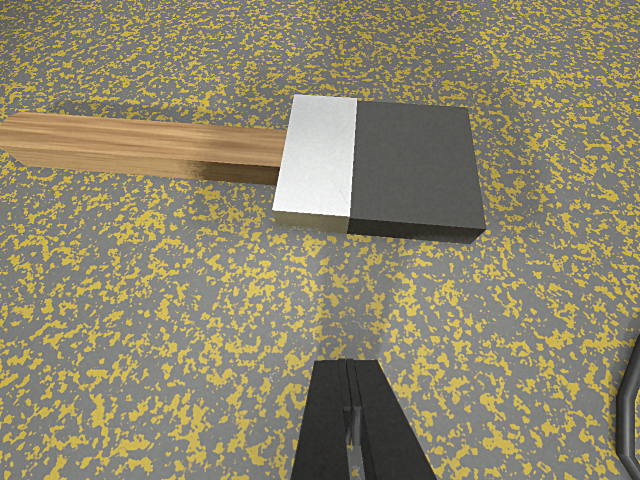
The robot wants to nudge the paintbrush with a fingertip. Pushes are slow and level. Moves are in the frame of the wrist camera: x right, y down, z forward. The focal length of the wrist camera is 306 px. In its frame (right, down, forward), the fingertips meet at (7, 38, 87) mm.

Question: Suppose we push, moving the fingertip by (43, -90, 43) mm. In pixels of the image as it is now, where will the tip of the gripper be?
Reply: (437, 117)

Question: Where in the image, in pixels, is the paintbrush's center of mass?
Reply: (289, 158)

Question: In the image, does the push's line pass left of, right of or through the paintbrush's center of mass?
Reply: Right of it

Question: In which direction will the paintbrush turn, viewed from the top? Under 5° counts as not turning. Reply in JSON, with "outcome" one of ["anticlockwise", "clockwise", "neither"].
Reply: {"outcome": "anticlockwise"}

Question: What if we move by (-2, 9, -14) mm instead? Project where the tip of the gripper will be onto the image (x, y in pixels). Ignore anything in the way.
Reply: (340, 437)
